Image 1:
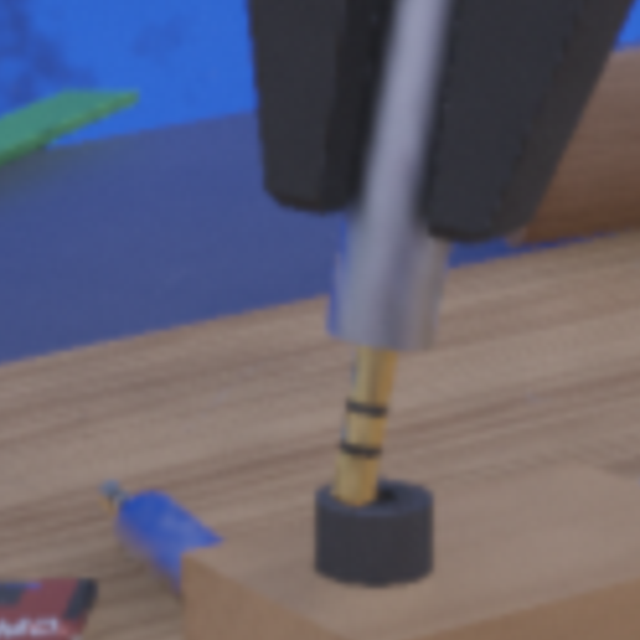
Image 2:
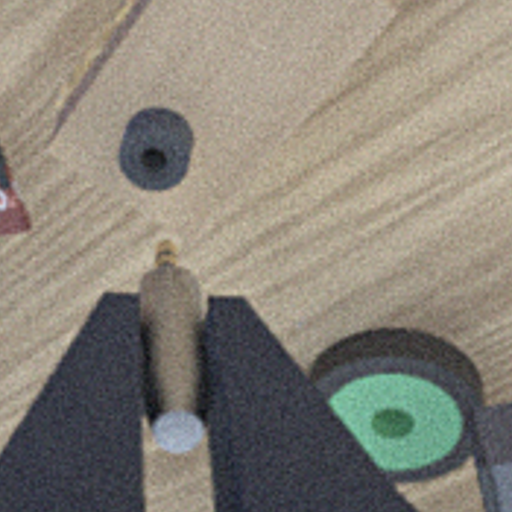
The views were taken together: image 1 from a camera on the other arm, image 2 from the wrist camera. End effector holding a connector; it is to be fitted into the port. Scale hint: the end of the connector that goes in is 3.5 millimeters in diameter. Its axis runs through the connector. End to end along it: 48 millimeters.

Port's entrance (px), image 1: (373, 496)
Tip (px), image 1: (351, 500)
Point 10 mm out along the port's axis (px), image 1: (374, 389)
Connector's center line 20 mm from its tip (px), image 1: (391, 265)
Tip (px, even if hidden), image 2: (165, 248)
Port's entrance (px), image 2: (153, 159)
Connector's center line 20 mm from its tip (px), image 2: (170, 313)
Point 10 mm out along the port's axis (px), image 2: (145, 192)
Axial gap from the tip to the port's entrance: 4.0 mm
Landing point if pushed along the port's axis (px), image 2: (168, 235)
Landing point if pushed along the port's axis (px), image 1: (351, 544)

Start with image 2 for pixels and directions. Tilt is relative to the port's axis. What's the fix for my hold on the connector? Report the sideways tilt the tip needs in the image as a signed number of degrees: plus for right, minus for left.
7°

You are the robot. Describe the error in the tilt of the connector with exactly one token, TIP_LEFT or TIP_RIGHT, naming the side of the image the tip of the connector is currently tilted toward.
TIP_LEFT

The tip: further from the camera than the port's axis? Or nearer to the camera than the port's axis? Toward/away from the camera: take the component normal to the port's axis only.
Further

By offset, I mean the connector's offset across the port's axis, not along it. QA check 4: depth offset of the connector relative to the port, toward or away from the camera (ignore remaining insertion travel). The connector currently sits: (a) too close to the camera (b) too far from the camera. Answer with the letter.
b

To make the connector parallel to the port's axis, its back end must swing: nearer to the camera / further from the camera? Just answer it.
Further

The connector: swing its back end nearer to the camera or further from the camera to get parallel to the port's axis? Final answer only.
Further

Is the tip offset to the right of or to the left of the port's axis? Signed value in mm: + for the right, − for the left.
+4.7

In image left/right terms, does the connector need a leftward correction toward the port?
Yes
